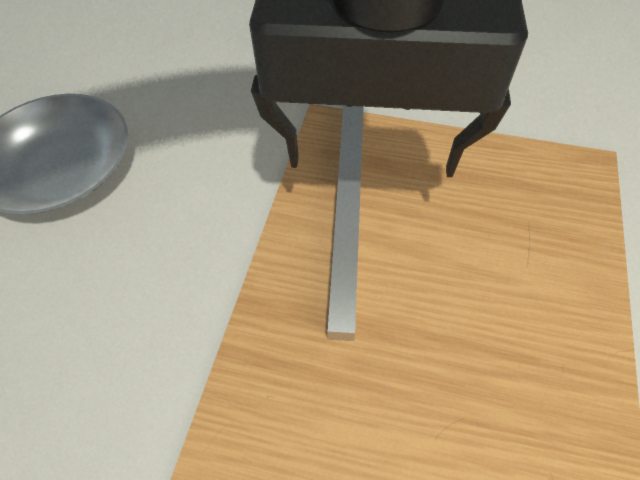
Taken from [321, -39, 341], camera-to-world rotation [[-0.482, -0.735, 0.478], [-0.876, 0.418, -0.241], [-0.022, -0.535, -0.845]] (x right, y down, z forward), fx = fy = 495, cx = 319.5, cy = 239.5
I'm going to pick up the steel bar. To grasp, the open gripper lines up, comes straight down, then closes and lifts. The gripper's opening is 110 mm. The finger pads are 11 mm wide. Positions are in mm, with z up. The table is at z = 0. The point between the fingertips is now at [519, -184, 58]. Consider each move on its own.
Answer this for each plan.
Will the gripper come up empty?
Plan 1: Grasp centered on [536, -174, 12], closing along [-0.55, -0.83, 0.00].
No.
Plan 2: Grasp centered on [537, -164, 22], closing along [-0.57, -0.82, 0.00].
Yes.
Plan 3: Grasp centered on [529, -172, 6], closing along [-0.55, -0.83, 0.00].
No.
